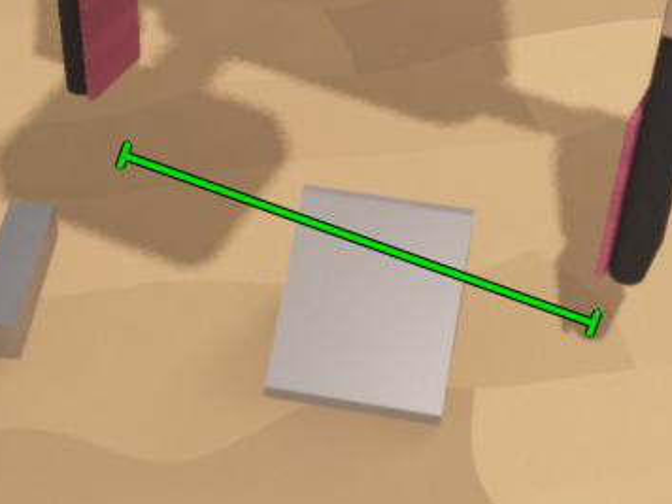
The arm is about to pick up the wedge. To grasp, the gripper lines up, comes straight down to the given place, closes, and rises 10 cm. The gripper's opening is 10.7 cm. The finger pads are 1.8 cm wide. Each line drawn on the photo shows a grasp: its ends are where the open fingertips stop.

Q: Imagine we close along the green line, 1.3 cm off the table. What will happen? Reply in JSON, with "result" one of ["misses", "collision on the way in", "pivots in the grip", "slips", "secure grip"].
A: {"result": "secure grip"}
